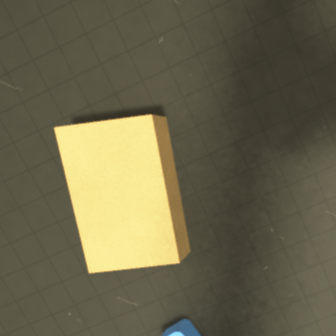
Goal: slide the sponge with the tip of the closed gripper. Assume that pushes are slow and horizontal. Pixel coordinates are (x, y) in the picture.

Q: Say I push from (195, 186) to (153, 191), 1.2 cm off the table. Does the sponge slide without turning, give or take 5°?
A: Yes.

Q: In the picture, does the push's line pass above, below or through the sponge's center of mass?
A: Through it

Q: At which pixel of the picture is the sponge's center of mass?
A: (127, 194)

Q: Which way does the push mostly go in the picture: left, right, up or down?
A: left
